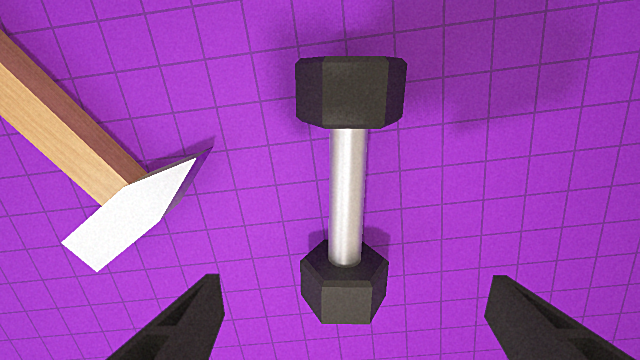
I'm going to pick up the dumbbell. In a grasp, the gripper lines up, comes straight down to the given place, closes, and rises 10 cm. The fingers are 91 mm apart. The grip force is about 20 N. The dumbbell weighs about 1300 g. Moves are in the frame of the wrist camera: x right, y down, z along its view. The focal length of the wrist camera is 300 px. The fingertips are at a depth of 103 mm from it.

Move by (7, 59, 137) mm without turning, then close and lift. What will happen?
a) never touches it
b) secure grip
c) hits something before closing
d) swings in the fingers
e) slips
e

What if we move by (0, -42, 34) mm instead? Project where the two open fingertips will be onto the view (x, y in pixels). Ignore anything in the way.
(246, 173) and (446, 173)

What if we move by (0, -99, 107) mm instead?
(271, 95) and (402, 94)

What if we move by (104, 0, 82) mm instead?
(433, 243) and (582, 244)
